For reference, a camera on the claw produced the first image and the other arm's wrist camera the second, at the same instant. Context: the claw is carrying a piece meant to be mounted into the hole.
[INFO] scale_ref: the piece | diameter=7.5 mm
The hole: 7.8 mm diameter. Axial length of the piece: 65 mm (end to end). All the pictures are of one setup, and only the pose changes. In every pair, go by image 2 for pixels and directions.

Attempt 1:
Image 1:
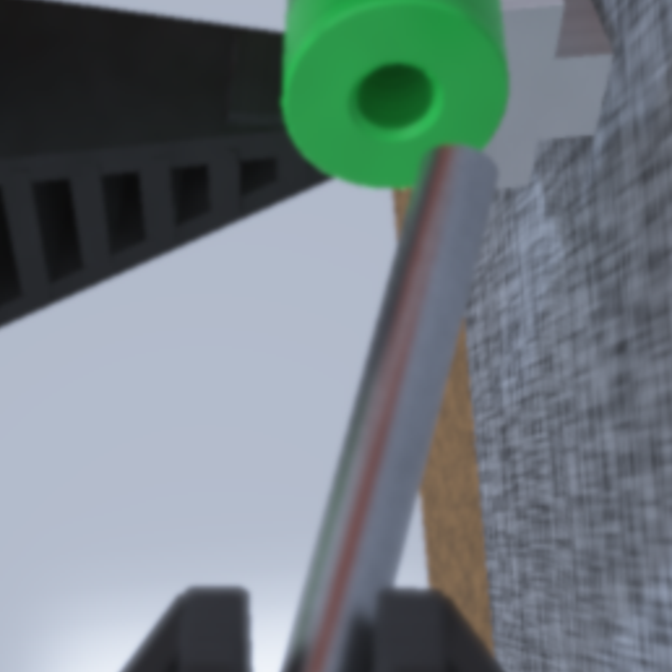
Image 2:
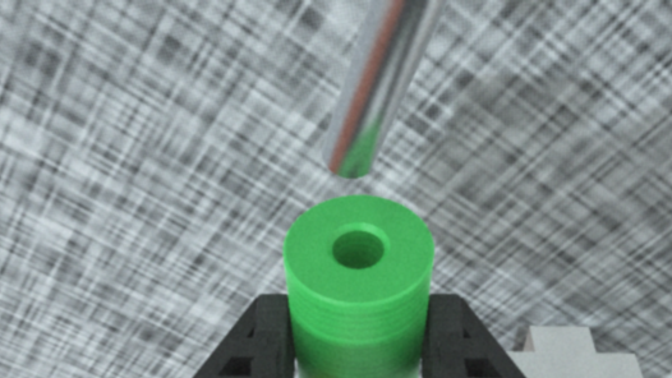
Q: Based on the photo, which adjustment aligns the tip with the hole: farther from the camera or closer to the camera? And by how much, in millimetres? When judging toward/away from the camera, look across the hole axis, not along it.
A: Closer, 5.6 mm
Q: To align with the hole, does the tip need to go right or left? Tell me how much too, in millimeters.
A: Right, 1.3 mm
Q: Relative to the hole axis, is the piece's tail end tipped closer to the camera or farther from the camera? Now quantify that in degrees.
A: Closer, 14 degrees
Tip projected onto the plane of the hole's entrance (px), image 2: (348, 218)
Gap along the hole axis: 12.0 mm

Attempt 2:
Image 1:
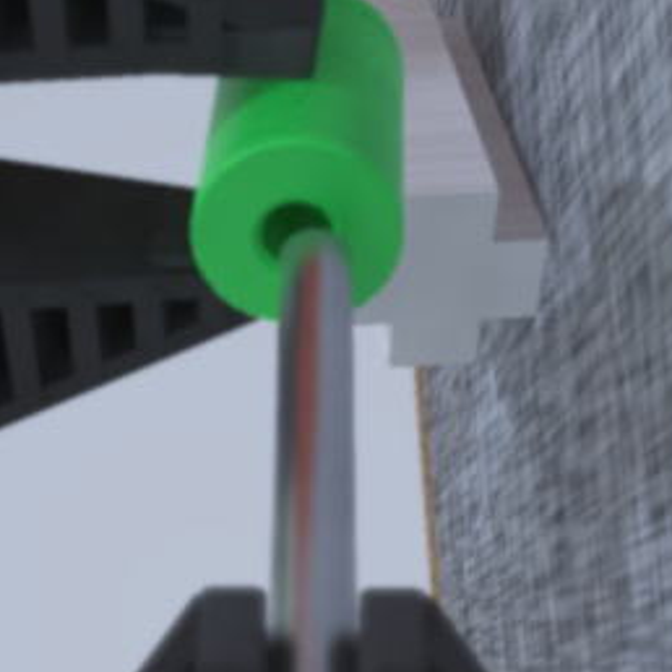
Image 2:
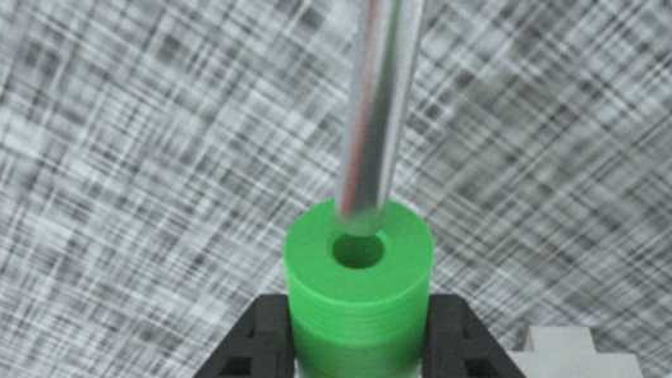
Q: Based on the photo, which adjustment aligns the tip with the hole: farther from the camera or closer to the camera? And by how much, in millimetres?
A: Closer, 2.2 mm
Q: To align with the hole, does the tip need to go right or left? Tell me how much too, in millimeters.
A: Left, 0.1 mm
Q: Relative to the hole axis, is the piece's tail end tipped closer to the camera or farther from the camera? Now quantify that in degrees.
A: Farther, 2 degrees
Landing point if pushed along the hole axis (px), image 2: (358, 234)
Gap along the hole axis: 3.4 mm

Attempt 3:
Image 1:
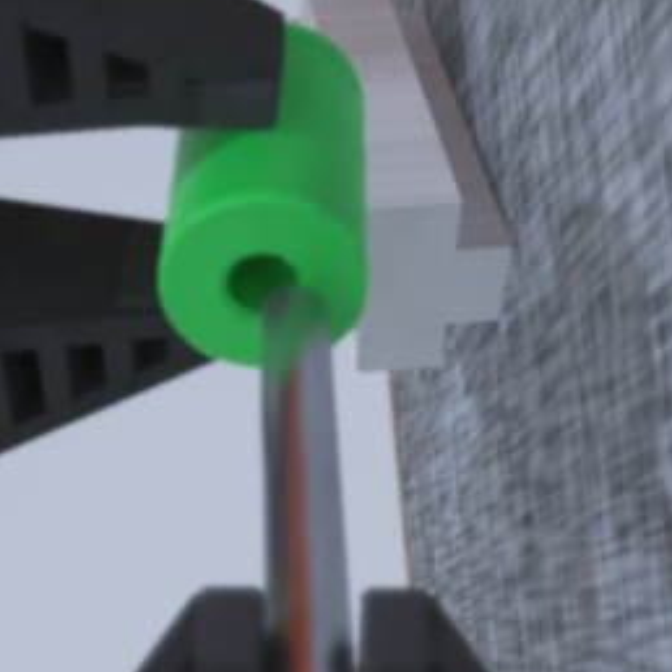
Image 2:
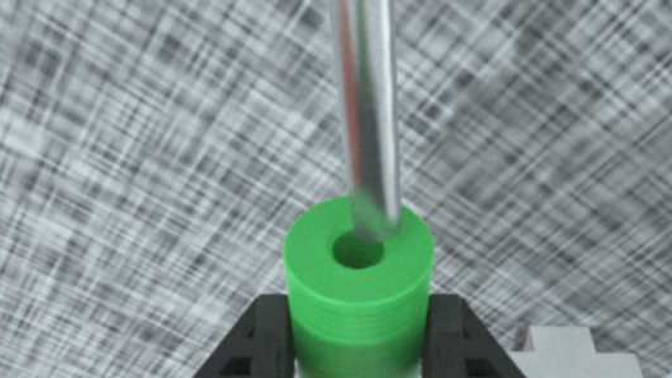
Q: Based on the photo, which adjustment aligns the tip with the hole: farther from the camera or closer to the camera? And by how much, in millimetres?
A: Closer, 3.4 mm
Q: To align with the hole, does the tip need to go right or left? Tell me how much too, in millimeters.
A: Left, 2.7 mm
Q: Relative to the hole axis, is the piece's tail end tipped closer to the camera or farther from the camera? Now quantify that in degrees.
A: Farther, 2 degrees
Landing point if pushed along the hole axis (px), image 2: (376, 228)
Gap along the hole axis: 0.8 mm

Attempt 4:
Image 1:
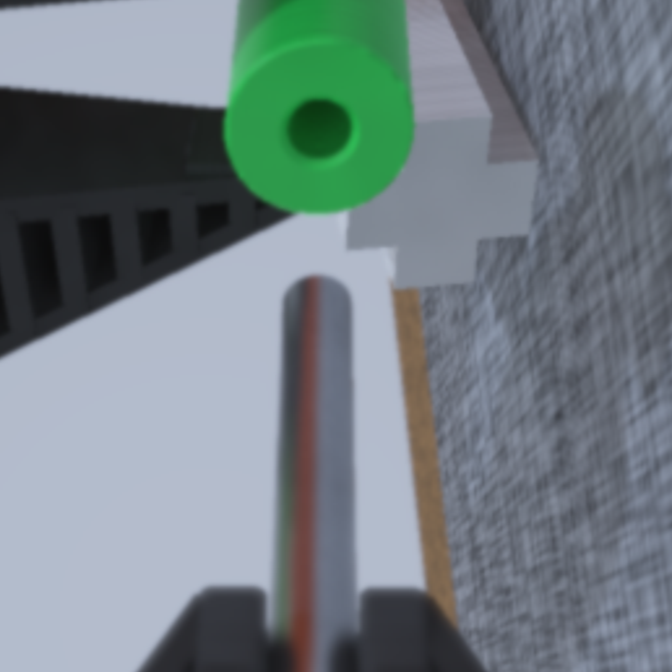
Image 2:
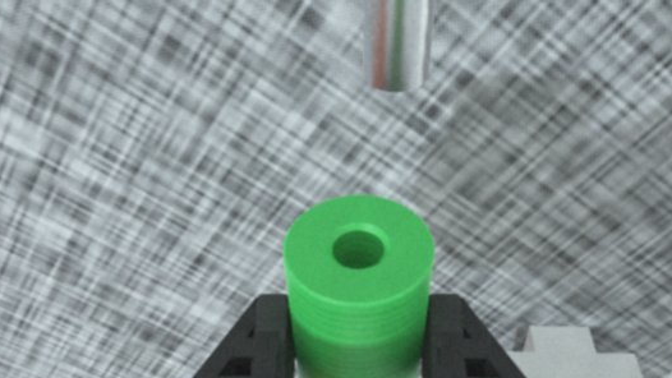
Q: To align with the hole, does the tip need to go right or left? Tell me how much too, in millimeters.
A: Left, 4.3 mm
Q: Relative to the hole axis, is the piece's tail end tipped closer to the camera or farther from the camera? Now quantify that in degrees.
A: 0 degrees
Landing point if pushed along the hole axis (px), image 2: (387, 245)
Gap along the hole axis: 28.6 mm

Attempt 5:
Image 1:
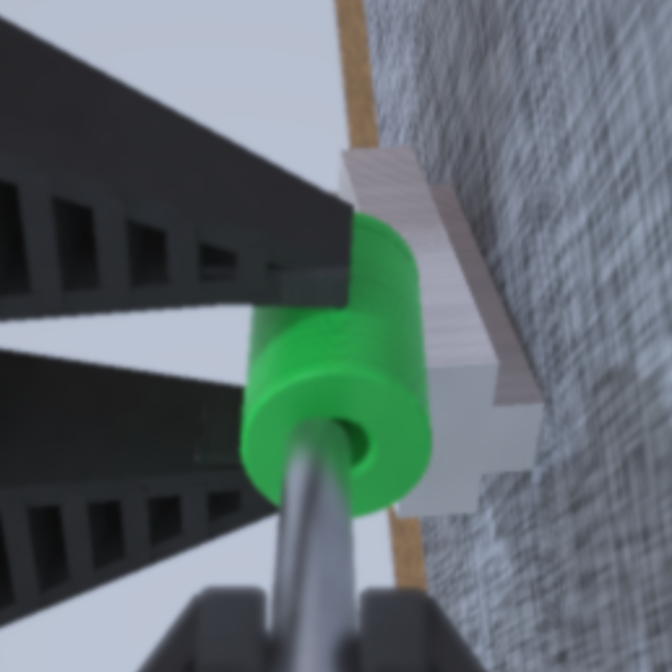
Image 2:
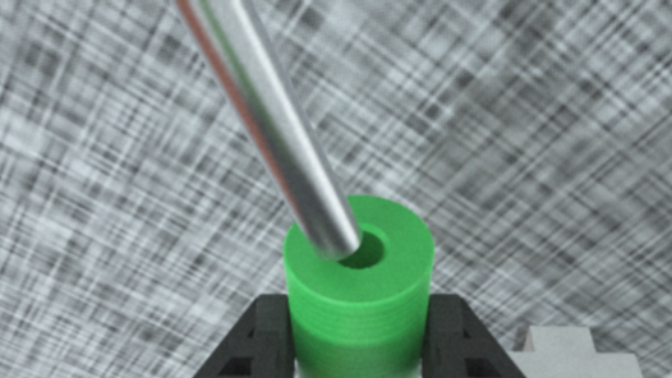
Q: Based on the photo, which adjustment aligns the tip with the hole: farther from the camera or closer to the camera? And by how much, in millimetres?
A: Farther, 2.3 mm
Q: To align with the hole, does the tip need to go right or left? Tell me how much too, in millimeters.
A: Right, 2.9 mm
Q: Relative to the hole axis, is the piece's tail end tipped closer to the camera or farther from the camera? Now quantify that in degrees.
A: 0 degrees
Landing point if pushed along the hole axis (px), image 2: (338, 257)
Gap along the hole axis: 3.5 mm
